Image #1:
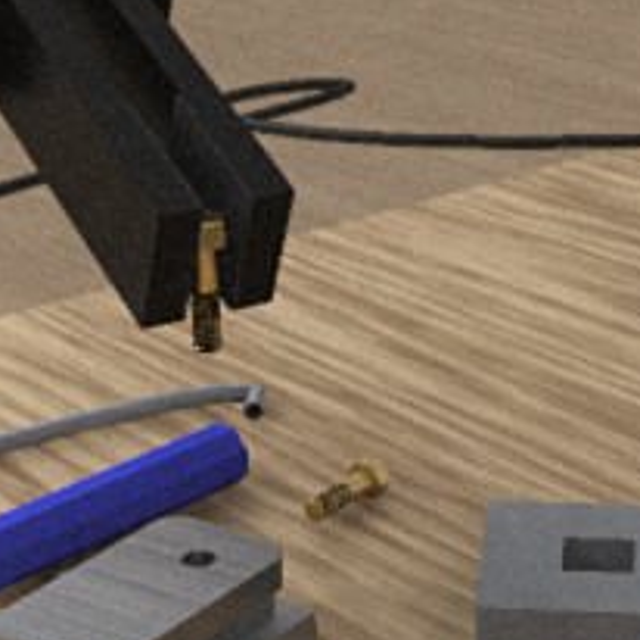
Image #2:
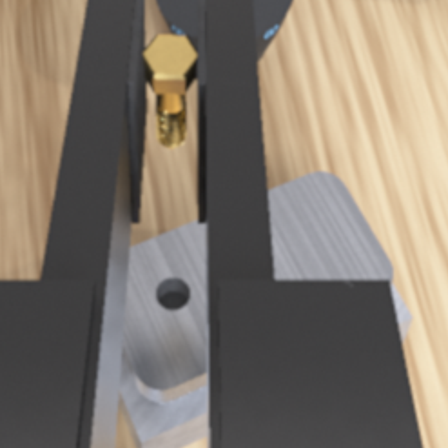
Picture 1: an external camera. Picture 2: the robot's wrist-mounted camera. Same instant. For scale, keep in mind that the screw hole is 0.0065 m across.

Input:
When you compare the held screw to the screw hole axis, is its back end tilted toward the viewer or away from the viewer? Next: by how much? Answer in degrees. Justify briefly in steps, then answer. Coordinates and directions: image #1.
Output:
If it were straight, the held screw would be seen about 69° from end-on
It's seen about 68° from end-on
Its back end leans 69 - 68 = 1° toward the viewer, so its tip points away from the viewer
So: Toward, 1°
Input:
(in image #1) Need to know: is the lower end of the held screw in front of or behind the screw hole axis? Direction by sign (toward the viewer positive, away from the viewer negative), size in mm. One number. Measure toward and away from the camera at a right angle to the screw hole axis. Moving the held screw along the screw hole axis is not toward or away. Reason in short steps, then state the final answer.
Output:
Image #1: tip at [208, 349], screw hole at [198, 558]
Image #2: tip at [171, 135], screw hole at [173, 293]
Let g be the gap along the axis, d the offset away from image #1's camera, and s the offset to the right in image #1
s ≈ 3.5 mm
In image #1 it looks 33.9 mm out along the axis: 0.89 g + 0.46 d = 33.9
In image #2 it looks 24.5 mm out along the axis: 0.4 g - 0.81 d + 0.43 s = 24.5
Solving: g = 42.0 mm, d = -7.6 mm
So: 7.6
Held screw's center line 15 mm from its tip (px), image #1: [203, 261]
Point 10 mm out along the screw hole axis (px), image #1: [195, 507]
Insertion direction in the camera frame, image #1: [0.01, 0.89, 0.45]
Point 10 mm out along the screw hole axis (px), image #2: [172, 270]
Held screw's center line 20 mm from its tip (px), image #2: [170, 64]
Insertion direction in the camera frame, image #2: [-0.01, 0.61, 0.79]
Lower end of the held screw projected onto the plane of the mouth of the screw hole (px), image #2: [174, 251]
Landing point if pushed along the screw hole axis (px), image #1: [220, 578]
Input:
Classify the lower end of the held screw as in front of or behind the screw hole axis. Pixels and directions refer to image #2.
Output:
Behind
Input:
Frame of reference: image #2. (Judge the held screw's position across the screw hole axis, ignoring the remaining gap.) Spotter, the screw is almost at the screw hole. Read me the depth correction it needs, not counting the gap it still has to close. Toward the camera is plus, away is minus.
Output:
+8.4 mm
